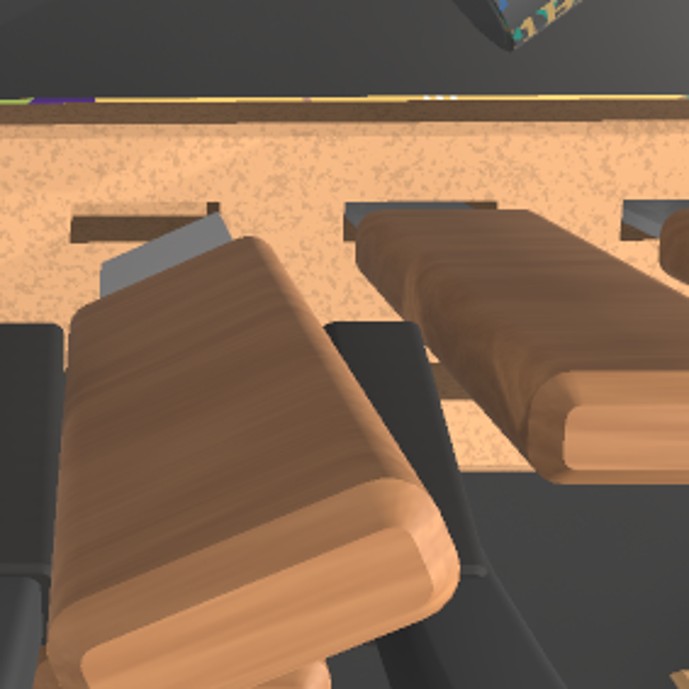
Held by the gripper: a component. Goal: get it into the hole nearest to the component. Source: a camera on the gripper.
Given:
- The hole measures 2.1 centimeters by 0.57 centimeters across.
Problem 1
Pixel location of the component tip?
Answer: (160, 240)
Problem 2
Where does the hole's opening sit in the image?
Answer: (144, 222)
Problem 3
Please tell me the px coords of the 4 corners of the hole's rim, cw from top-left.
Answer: (68, 203), (220, 202), (219, 242), (69, 242)
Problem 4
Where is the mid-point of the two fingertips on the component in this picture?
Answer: (189, 359)
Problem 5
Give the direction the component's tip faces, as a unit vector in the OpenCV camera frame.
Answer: [0.02, -0.21, 0.98]
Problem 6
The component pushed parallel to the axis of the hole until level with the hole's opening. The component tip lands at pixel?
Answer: (158, 232)
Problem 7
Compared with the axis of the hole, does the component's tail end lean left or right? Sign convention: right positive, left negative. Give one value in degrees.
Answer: 0
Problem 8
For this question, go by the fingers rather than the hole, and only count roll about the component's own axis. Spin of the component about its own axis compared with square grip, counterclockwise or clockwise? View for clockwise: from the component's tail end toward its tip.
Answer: Counterclockwise
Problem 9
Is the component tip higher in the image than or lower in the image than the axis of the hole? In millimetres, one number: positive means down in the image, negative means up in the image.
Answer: 1.4
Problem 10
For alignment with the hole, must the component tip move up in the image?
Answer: Yes
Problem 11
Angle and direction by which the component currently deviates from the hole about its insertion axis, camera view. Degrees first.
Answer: 24° counterclockwise
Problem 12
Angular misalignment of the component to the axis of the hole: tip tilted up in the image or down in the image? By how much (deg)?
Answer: 0°
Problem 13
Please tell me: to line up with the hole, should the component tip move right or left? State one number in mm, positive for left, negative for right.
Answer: 2.0
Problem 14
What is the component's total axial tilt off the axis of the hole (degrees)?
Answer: 0°
